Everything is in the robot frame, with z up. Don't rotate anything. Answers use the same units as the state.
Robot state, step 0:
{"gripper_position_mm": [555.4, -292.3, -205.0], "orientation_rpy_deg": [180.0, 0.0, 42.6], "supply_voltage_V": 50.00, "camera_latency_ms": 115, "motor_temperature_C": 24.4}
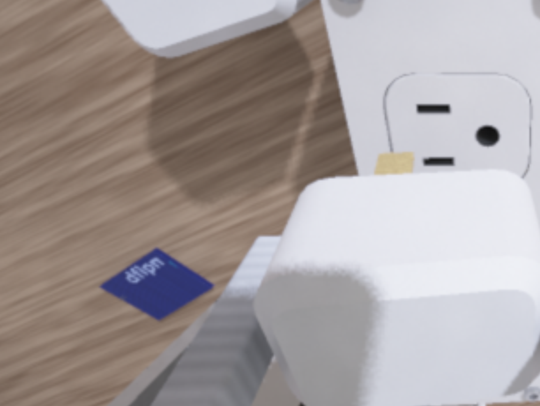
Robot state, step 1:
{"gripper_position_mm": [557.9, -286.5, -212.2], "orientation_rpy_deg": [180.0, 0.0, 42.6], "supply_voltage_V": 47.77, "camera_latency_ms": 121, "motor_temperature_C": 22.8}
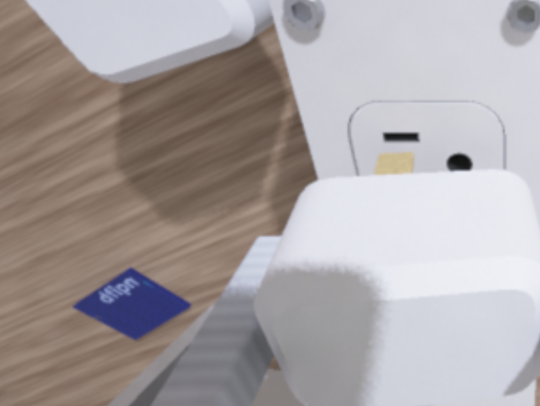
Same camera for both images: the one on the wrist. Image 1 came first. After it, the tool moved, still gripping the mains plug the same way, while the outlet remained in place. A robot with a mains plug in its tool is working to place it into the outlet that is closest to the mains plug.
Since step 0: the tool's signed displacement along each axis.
[2.5, 5.8, -7.2]
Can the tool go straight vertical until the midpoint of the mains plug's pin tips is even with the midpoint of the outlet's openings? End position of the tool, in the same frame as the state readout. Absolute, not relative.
[557.9, -286.5, -217.3]
